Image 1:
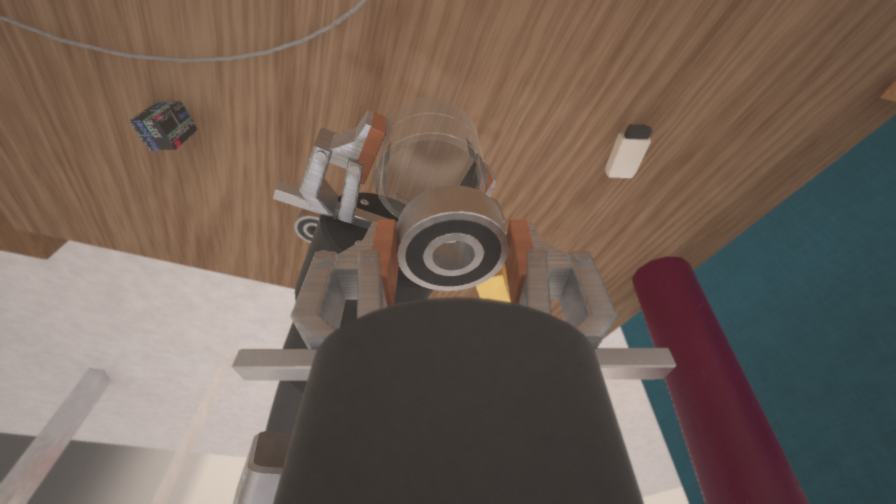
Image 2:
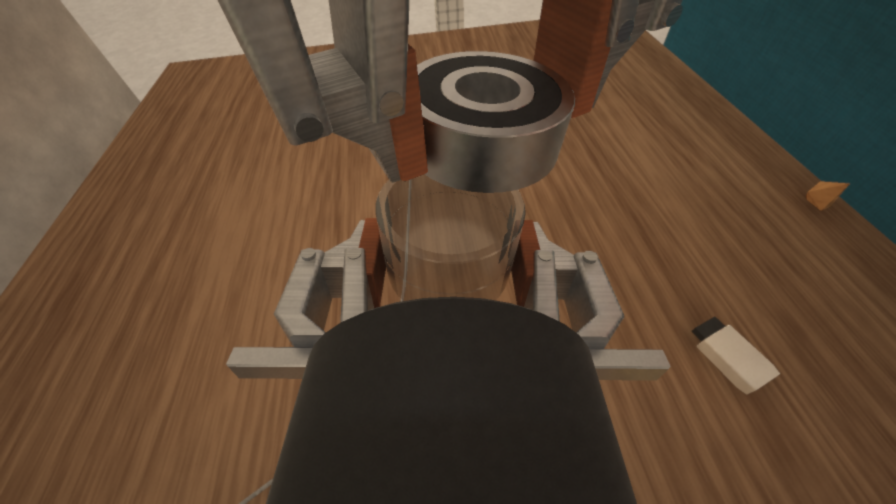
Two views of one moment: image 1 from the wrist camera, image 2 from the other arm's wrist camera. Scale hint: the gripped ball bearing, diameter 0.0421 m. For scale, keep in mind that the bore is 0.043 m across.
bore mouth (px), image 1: (431, 185)
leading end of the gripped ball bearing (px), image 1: (450, 228)
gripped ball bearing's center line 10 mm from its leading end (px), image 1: (452, 246)
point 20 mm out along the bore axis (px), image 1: (433, 214)
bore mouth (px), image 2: (450, 202)
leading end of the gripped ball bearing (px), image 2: (481, 141)
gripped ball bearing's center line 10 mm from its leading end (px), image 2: (485, 107)
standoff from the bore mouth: 24.0 mm
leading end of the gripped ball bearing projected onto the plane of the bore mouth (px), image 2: (474, 204)
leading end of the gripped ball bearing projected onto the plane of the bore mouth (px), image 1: (446, 192)

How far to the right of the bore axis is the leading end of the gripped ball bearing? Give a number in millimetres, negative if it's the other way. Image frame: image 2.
+7.9

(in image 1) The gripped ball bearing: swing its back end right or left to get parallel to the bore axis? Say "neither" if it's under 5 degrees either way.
neither
